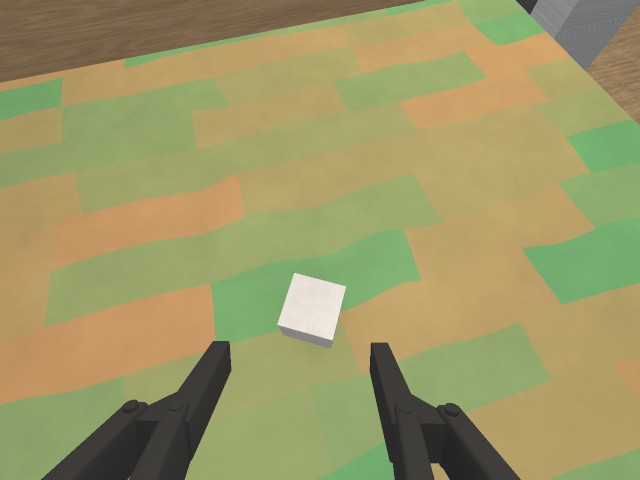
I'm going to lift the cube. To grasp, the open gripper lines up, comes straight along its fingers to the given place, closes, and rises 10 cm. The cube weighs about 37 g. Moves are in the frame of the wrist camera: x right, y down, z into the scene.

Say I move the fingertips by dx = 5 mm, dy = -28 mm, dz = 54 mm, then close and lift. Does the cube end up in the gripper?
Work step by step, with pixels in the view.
Open fingertips: (261, 281) and (364, 282)
Their height above the table: 37 mm
Way in: clear.
The fingers overlap it by 4 mm from their tips.
Width at the pads: 35 mm
Once gripped, the pads press on it about 20° from head-on.
Weight: about 37 g
Center of mass: (313, 311)
The pads can hold that.
Answer: Yes

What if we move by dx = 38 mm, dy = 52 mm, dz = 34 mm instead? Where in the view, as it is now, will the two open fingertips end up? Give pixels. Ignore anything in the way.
(314, 427) and (428, 428)

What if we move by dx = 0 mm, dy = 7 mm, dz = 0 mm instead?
(230, 370) and (370, 371)
